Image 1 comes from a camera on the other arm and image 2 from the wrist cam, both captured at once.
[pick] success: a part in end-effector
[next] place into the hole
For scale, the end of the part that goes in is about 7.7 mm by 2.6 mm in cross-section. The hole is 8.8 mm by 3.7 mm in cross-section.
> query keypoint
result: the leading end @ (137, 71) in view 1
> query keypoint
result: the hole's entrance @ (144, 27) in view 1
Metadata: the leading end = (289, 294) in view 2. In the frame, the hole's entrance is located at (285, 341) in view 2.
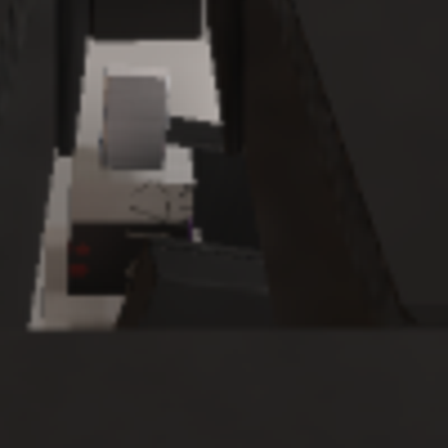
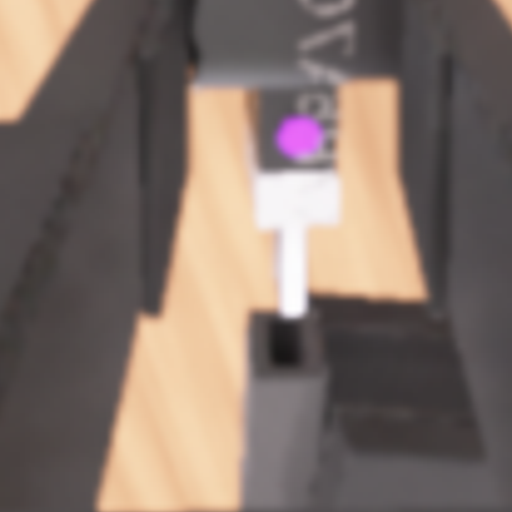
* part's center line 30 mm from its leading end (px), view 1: (125, 276)
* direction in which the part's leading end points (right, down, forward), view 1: [0.05, -0.90, -0.42]
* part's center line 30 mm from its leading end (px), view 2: (290, 38)
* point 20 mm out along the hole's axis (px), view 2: (293, 183)
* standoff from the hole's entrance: 6 mm
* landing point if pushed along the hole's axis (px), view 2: (287, 337)
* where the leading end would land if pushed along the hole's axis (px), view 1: (138, 28)

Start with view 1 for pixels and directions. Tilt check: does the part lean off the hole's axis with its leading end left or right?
right

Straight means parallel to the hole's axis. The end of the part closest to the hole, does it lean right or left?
It leans right.

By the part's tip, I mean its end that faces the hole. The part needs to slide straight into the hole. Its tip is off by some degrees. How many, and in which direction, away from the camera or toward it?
2.0 degrees, toward the camera.

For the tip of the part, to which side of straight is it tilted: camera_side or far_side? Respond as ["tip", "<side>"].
["tip", "camera_side"]

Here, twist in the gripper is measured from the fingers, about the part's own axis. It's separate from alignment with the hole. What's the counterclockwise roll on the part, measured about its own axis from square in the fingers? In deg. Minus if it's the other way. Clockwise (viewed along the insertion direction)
6.5

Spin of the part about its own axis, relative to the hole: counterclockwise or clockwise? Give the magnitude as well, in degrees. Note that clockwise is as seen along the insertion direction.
counterclockwise, 2.3°
